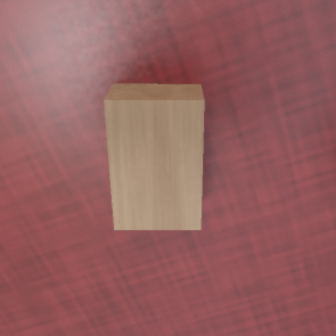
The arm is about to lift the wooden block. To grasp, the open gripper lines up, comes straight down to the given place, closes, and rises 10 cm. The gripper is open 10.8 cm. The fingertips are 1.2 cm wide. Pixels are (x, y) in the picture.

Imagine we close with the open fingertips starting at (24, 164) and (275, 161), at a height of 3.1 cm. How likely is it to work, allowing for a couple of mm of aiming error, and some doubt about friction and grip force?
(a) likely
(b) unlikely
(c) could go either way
b
